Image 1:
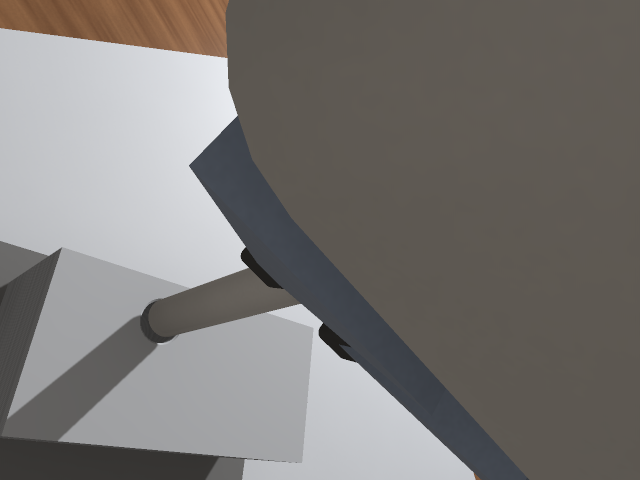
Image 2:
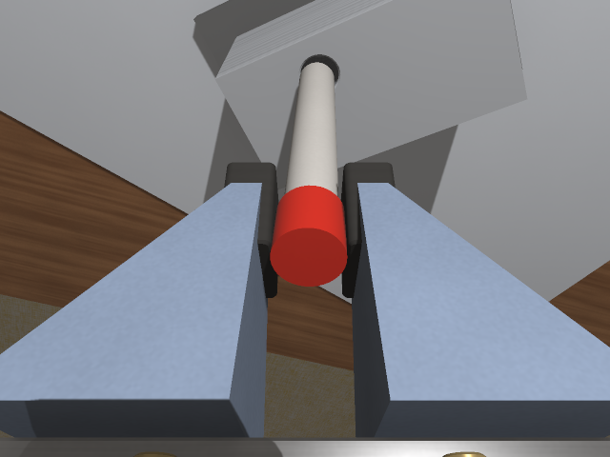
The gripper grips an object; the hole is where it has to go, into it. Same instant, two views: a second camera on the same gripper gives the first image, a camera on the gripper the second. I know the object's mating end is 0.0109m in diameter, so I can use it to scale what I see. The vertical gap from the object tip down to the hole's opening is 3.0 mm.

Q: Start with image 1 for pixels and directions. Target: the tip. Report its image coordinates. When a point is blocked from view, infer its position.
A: [164, 318]
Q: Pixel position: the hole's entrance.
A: [161, 321]
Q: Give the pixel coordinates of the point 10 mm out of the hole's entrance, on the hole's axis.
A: [179, 316]
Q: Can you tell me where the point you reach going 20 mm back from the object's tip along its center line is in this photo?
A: [202, 306]
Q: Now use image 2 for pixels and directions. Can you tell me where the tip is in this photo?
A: [316, 78]
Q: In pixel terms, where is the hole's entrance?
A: [319, 75]
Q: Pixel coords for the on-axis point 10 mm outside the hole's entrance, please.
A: [319, 86]
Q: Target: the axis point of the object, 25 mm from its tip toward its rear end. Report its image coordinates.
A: [315, 110]
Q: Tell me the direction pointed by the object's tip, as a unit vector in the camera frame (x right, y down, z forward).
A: [0.03, -0.59, 0.80]
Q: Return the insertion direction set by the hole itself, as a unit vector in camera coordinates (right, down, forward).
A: [0.02, -0.59, 0.81]
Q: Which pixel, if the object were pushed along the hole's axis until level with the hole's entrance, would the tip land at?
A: [317, 75]
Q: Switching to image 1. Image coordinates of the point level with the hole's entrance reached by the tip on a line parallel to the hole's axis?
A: [159, 319]
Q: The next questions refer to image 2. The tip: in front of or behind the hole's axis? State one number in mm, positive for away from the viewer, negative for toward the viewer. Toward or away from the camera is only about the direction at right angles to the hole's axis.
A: 0
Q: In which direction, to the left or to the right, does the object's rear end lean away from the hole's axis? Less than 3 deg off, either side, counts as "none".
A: none
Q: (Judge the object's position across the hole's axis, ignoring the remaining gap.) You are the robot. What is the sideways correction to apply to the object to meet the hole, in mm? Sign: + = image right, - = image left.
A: +1 mm
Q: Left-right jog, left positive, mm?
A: -1 mm
